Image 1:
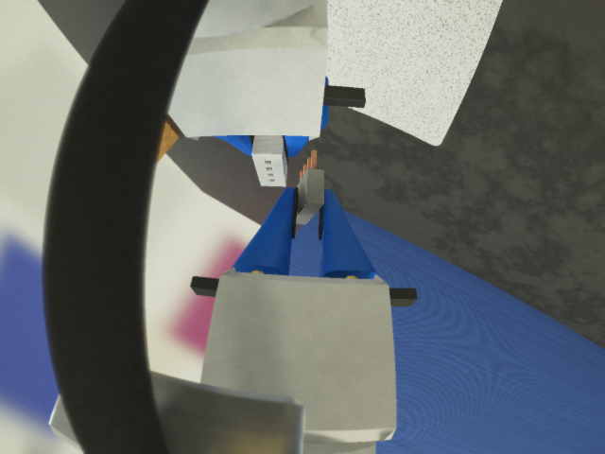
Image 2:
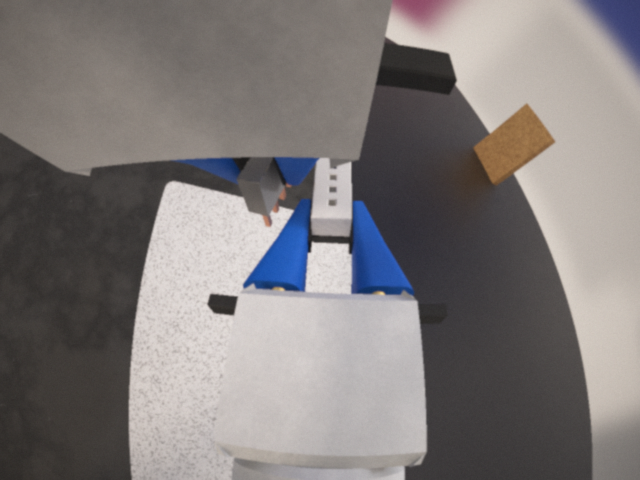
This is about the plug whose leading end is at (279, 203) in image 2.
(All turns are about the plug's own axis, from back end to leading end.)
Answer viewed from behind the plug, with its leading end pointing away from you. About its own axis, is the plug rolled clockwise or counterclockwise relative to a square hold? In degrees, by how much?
15 degrees clockwise

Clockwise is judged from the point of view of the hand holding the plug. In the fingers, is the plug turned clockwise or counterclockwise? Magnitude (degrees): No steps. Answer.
15 degrees clockwise

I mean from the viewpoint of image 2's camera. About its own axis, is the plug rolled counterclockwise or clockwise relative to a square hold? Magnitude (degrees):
15 degrees clockwise

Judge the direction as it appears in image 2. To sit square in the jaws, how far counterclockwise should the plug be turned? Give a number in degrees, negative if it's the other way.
15
